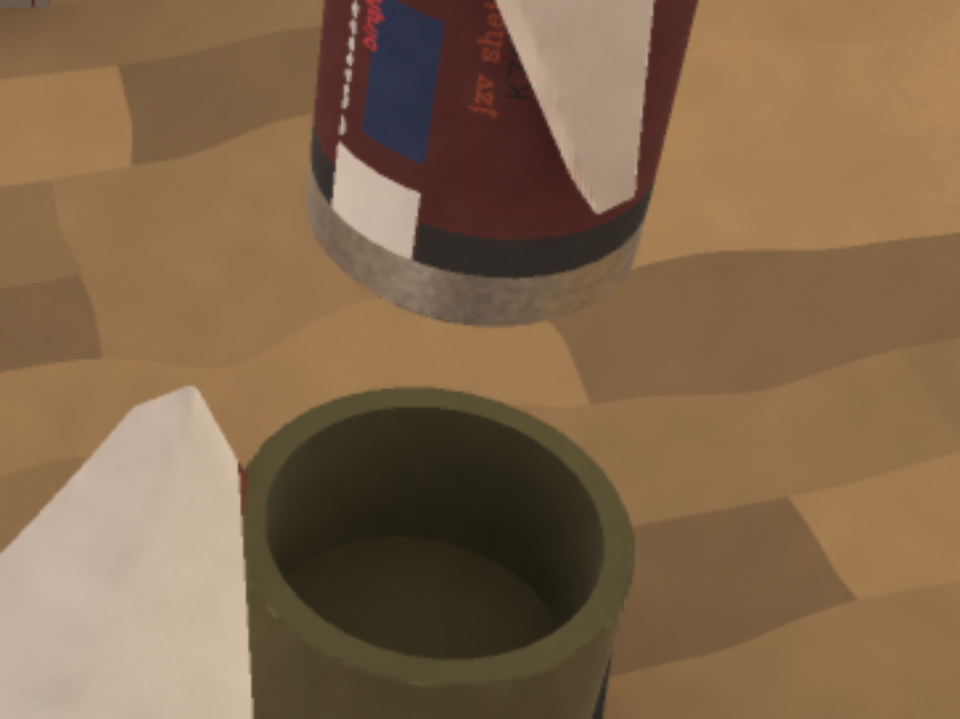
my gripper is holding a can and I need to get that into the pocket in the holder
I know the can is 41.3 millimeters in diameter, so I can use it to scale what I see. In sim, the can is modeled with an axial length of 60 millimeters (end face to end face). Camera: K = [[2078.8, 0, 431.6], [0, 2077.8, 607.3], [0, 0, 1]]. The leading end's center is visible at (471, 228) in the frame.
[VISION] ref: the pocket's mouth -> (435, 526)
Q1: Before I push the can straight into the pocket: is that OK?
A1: Yes. It's lined up and straight, so slide it straight in.
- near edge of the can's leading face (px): (454, 323)
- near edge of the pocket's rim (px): (413, 656)
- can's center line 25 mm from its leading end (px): (500, 54)
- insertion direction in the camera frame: [-0.12, 0.65, 0.75]
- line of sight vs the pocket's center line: 43°
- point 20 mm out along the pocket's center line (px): (453, 427)
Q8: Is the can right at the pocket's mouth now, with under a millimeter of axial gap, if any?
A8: no
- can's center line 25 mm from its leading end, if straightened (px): (500, 57)
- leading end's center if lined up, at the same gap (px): (488, 232)
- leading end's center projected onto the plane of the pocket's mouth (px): (421, 522)
